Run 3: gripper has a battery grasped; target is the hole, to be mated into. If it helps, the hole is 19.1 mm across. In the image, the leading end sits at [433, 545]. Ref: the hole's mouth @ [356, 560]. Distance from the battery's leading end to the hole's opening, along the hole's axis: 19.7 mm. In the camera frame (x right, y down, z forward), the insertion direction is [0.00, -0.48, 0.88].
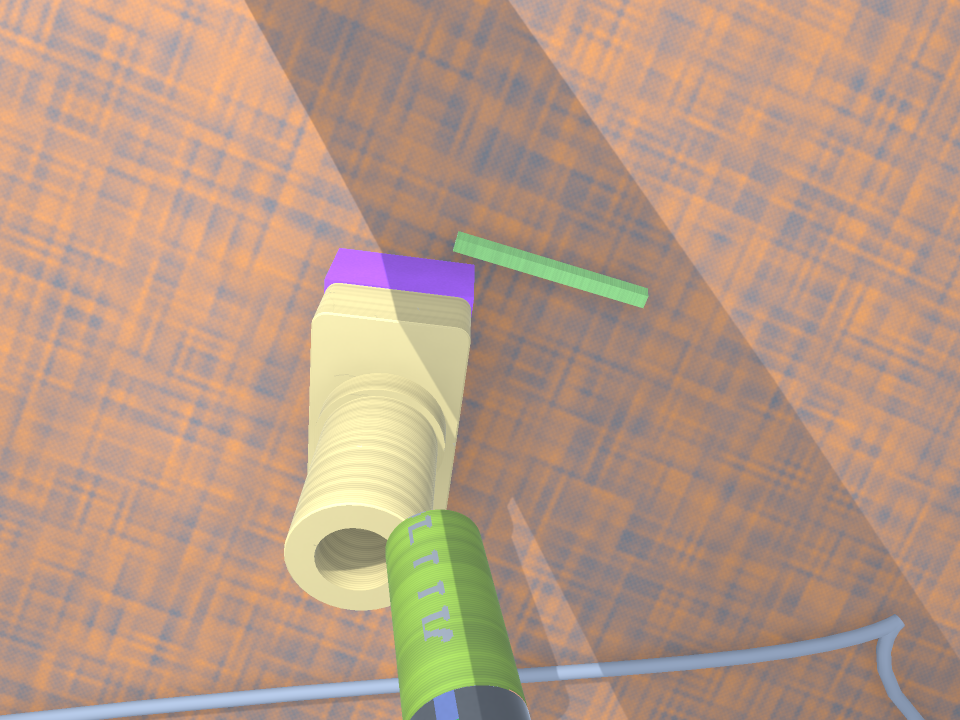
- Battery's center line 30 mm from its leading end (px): [458, 681]
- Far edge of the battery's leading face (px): [427, 581]
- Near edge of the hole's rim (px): [359, 528]
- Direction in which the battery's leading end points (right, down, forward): [-0.18, -0.48, 0.86]
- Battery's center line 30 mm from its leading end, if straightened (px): [423, 683]
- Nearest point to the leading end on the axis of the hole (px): [342, 629]
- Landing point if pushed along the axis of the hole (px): [438, 480]
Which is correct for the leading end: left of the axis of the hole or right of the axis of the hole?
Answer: Right
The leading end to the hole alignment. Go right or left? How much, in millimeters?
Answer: Left, 15 mm
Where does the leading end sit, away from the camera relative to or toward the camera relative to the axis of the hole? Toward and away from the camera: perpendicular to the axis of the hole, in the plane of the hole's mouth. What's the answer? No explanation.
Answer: Toward
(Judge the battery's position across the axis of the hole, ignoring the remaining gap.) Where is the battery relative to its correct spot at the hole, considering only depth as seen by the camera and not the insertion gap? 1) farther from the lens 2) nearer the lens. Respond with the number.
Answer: 2
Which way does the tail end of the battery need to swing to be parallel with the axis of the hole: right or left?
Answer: Left
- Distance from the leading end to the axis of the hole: 30 mm
